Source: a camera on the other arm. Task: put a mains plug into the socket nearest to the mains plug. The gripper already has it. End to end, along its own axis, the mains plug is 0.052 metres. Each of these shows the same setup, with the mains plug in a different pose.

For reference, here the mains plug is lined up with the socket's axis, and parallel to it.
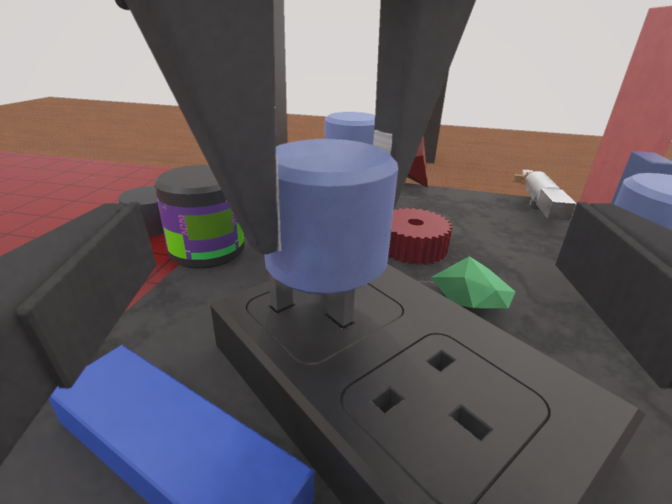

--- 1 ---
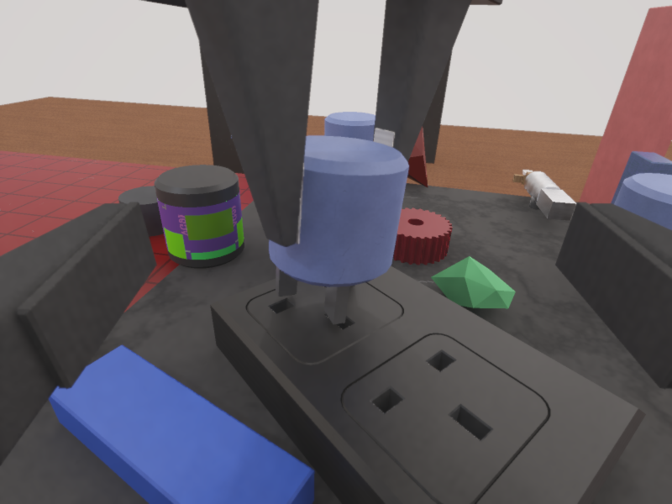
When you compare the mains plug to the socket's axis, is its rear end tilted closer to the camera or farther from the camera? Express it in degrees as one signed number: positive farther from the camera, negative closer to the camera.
3
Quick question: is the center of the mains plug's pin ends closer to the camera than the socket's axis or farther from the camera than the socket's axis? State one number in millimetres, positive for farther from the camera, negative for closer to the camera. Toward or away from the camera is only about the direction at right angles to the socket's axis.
-0.1
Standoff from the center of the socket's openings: 1.4 mm

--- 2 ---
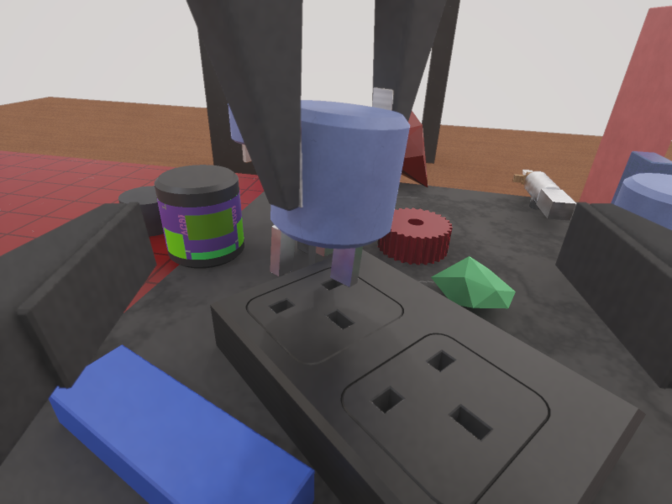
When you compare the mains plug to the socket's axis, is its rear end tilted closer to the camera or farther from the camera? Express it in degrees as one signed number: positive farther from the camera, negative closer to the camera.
4
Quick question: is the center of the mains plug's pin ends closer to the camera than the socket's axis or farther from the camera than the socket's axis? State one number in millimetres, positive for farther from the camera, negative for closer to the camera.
4.3
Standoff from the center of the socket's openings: 10.9 mm

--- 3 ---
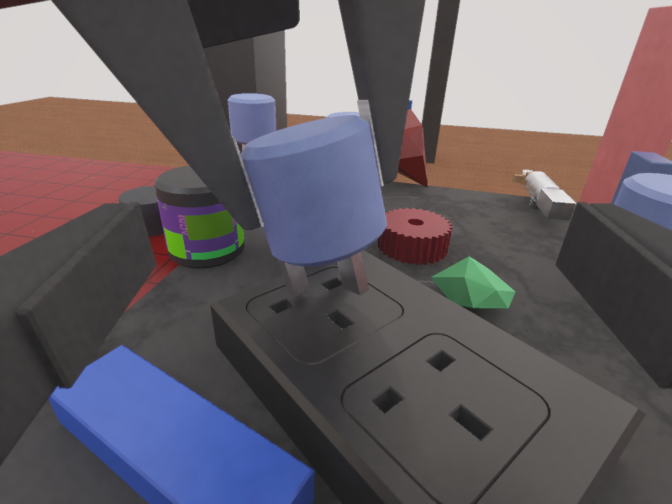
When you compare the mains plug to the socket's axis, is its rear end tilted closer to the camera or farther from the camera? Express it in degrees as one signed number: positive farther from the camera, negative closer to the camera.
3
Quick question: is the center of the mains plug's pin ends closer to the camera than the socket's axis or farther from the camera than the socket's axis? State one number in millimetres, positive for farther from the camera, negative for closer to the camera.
5.3
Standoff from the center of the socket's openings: 6.0 mm

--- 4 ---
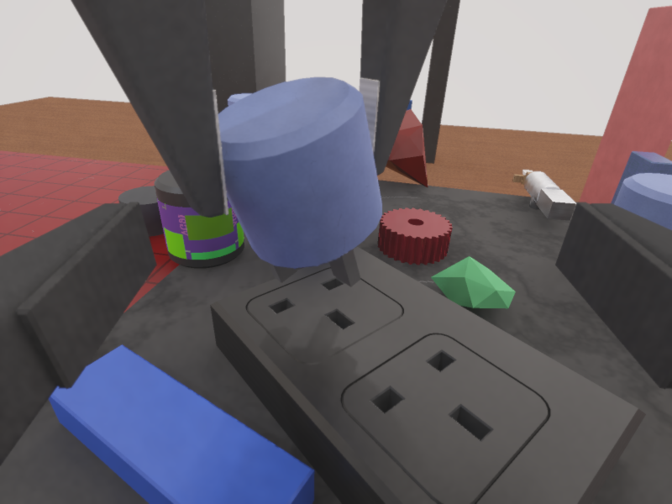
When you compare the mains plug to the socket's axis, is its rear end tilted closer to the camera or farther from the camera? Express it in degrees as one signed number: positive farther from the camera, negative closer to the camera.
-12
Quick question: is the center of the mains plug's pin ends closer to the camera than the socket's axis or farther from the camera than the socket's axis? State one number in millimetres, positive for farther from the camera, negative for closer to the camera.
-1.7
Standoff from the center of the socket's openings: 16.7 mm

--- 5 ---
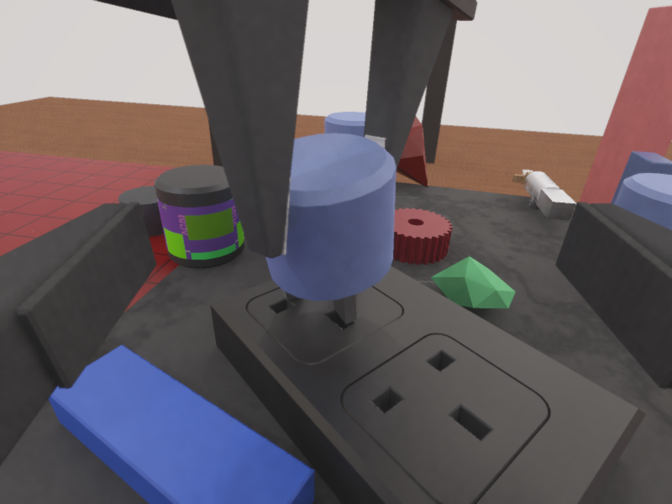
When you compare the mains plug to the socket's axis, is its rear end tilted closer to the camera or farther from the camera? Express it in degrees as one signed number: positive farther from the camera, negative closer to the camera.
-10
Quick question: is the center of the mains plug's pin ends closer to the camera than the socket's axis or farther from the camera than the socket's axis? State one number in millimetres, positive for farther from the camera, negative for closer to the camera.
2.0
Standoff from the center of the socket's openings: 1.6 mm

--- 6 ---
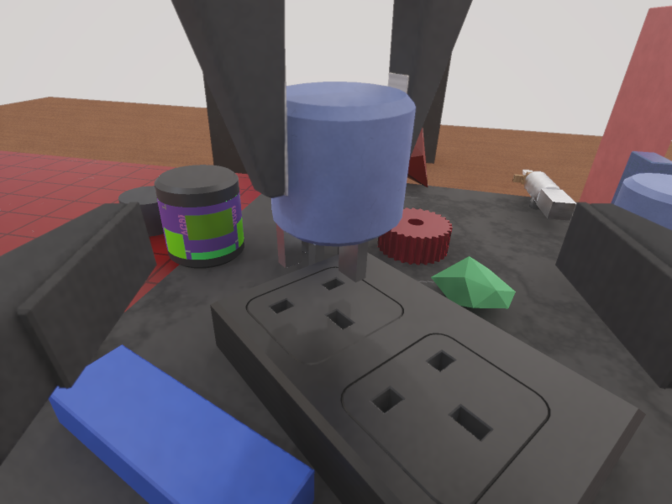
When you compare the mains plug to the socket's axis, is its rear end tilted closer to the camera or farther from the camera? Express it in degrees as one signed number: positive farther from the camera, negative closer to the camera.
-3
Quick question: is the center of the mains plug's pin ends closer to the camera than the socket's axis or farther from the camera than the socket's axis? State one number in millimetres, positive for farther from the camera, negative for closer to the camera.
1.6
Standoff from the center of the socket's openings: 15.9 mm
